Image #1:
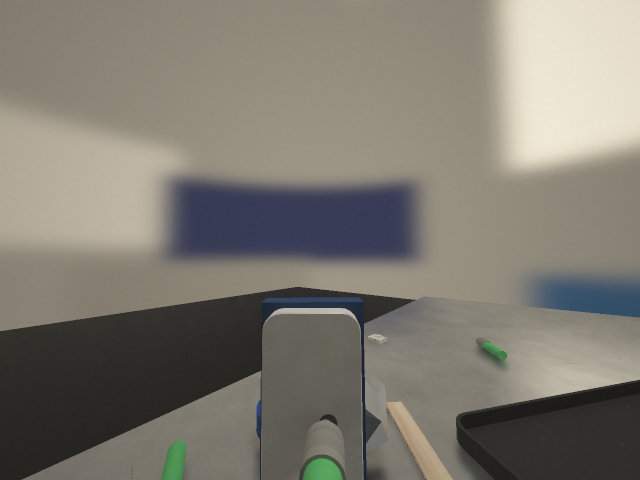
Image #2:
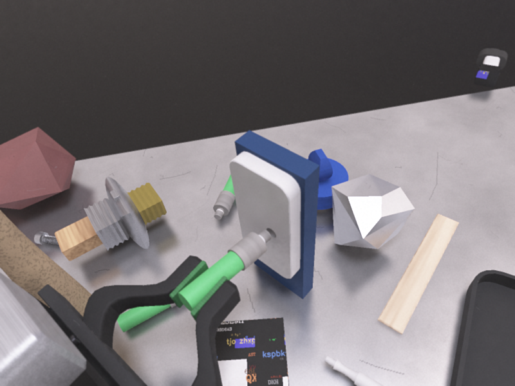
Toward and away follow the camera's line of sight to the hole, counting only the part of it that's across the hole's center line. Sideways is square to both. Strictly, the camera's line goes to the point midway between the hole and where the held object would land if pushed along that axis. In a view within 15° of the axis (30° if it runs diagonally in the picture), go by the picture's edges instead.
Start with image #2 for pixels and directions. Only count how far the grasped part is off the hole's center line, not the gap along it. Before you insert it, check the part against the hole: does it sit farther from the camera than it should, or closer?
Farther

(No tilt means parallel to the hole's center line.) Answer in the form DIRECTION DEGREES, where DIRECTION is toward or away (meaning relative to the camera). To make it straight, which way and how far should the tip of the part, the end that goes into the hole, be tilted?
toward 3

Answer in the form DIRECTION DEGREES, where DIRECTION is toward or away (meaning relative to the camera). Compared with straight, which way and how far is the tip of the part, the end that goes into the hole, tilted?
away 3

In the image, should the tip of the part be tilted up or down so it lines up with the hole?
up

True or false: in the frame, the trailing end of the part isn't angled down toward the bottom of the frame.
True

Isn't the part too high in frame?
Yes
